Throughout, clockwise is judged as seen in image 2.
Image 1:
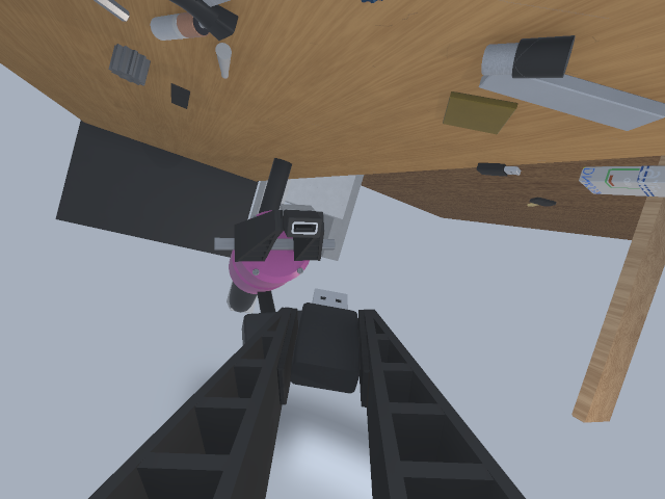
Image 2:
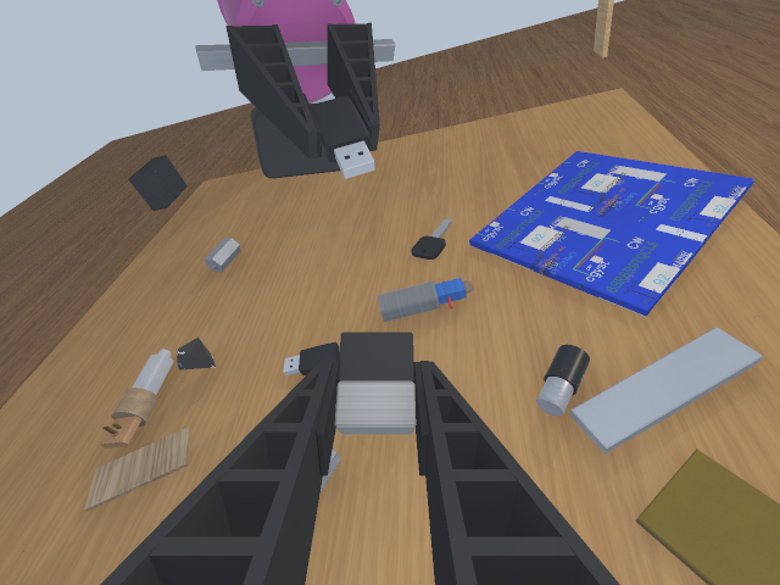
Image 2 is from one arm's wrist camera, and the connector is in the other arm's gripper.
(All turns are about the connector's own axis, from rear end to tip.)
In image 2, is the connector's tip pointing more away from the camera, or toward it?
Toward
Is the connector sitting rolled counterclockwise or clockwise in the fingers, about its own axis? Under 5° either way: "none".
Counterclockwise
